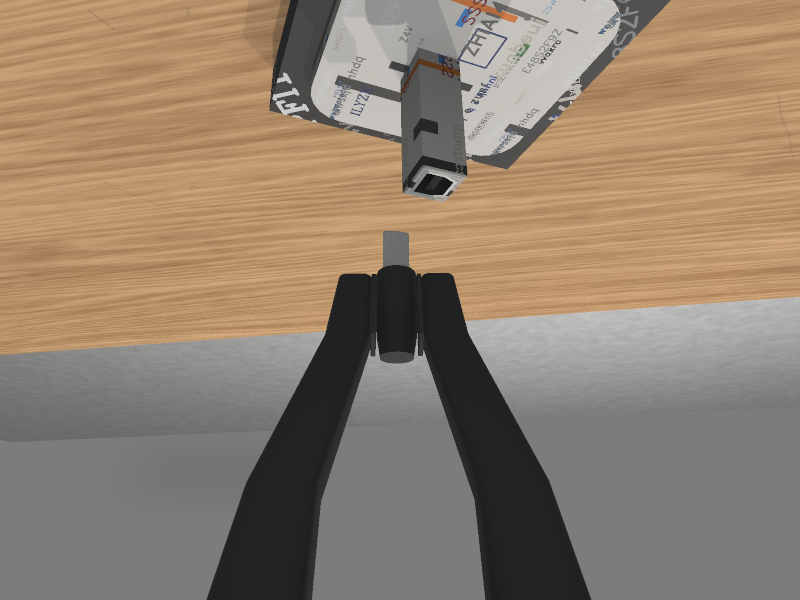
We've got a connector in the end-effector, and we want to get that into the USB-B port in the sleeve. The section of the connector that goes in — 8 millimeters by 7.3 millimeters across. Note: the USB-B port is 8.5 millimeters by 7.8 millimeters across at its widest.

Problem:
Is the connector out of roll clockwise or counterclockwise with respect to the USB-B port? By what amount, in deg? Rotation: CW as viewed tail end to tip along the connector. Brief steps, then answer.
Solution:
Across its tip, its midline runs from (383, 237) to (408, 237)
Matched to the USB-B port, that would run from (384, 235) to (407, 239)
So it's rolled about 22° counterclockwise
Answer: 22° counterclockwise
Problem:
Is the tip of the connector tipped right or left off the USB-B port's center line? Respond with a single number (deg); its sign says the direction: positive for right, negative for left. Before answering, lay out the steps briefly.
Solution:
Tip at (396, 237)
30 mm back along its center line: (396, 334)
If it were straight, that would be at (397, 334)
The difference has a component of 0.6 px left
At about 3.67 px/mm, that's 0.6 / 3.67 = 0.2 mm
Its tail end leans asin(0.2 / 30) = 0° that way
Answer: 0
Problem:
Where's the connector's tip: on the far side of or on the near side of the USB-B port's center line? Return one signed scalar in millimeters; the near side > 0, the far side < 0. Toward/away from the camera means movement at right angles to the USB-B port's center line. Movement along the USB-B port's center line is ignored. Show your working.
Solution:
Tip at (396, 237), USB-B port at (434, 185)
Gap along the axis ≈ 1.3 mm
Pushed straight in, it lands at (396, 233)
Its miss has a component of 46.5 px to the far side
Scale that way ≈ 1.93 px/mm
Offset = 46.5 / 1.93 = 24.1 mm
Answer: -24.1
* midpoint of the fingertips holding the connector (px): (396, 285)
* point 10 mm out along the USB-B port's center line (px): (435, 220)
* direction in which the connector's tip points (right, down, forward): [-0.01, -0.93, 0.37]
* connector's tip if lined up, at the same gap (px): (434, 189)
